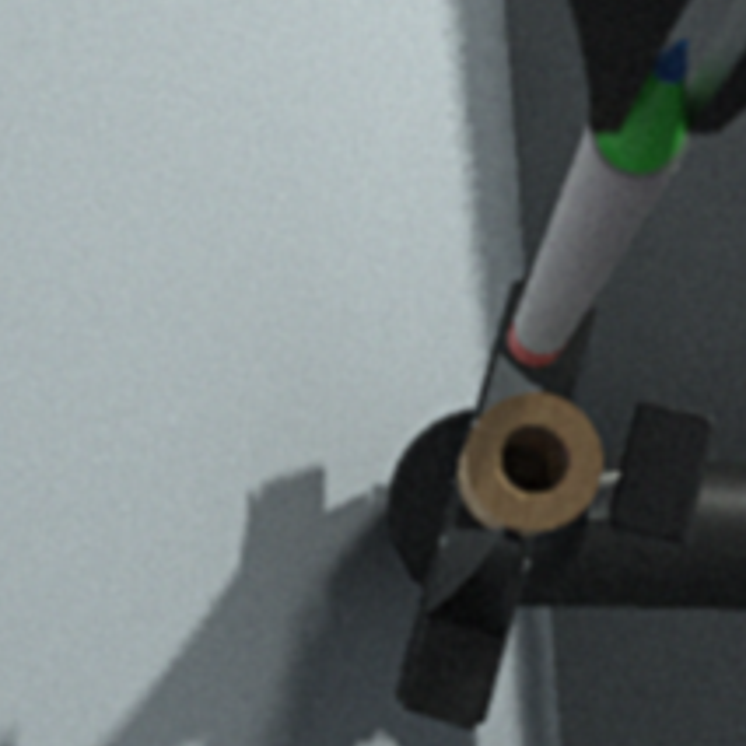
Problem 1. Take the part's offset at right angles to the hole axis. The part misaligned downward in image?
No
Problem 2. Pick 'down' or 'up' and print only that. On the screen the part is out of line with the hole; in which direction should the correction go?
down
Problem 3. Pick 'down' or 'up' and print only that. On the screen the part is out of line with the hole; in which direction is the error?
up
